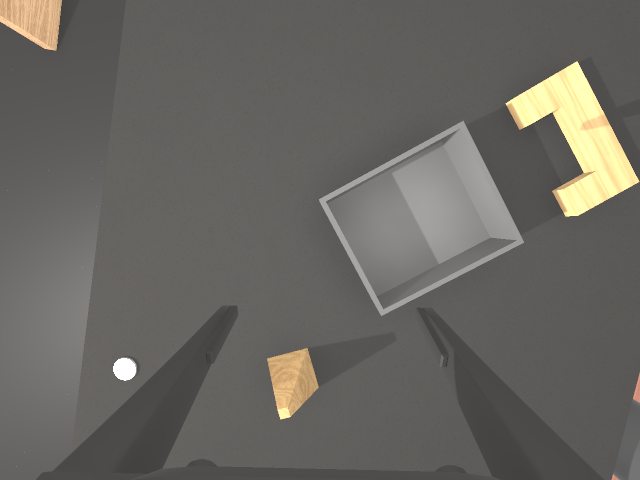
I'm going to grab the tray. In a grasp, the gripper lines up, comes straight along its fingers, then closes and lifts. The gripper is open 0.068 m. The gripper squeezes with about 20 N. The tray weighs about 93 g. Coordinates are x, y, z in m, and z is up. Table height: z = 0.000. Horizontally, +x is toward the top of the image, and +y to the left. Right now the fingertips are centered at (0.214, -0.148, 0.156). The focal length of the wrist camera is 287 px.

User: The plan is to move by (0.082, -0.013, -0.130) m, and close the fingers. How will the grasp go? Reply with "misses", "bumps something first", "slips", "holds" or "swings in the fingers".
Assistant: bumps something first
